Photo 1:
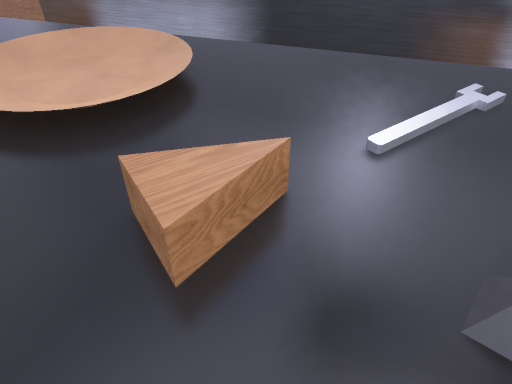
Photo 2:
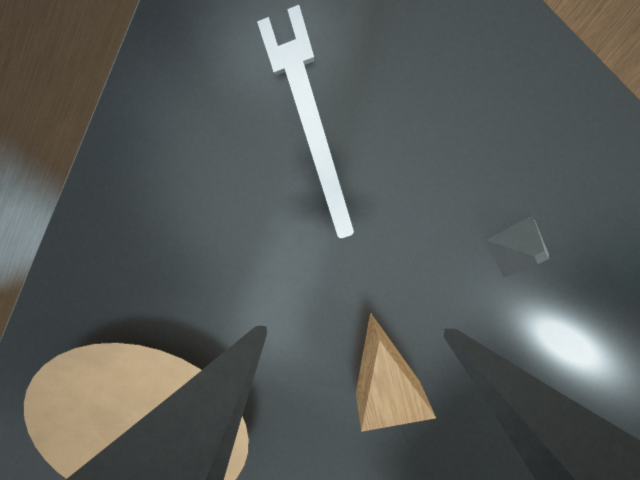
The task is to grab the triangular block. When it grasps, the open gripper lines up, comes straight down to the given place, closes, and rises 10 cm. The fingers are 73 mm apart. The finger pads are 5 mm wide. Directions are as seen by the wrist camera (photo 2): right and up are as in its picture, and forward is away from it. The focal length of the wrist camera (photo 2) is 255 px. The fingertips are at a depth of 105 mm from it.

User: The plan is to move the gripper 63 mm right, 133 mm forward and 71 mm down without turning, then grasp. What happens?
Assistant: It's held firmly, and lifts cleanly.

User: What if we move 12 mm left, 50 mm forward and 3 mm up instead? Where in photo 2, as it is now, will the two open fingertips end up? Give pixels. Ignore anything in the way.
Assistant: (264, 296) and (384, 297)

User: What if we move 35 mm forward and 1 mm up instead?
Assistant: (280, 305) and (413, 307)

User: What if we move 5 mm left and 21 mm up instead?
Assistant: (255, 278) and (433, 281)

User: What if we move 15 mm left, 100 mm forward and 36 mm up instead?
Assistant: (273, 240) and (364, 242)

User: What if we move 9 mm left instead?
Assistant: (245, 329) and (422, 332)

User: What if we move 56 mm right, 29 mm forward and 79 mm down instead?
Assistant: (385, 460) and (525, 463)

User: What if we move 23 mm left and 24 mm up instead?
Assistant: (212, 271) and (389, 274)

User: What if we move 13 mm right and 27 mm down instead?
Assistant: (297, 394) and (474, 397)
